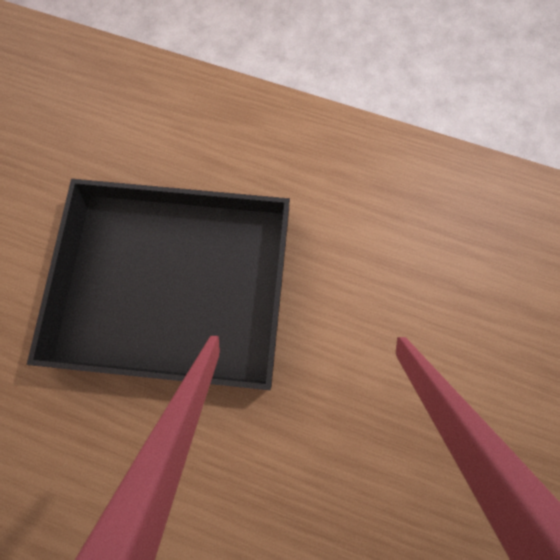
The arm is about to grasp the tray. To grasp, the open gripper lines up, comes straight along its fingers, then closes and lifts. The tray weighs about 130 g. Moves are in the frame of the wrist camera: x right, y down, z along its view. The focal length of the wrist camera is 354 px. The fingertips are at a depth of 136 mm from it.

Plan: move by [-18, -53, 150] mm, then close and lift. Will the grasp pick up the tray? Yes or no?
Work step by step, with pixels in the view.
Open fingertips: [228, 244] and [313, 245]
Their height above the table: 19 mm
Way in: clear.
The fingers overlap it by 11 mm from their tips.
Width at the pads: 4 mm
Once gripped, the pads press on it head-on.
Weight: about 130 g
Center of mass: [172, 282]
The pads can hold that.
Answer: Yes

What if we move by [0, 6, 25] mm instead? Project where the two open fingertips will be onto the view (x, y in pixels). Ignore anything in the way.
[228, 346] and [378, 347]

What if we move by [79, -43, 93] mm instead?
[366, 252] and [472, 252]

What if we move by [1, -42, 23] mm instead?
[231, 241] and [382, 242]

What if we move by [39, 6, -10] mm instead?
[323, 365] and [514, 366]

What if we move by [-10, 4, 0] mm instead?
[192, 354] and [369, 355]

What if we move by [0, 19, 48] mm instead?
[234, 364] and [366, 364]

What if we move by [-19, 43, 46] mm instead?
[196, 412] and [329, 412]

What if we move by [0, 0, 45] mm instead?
[234, 328] and [367, 329]
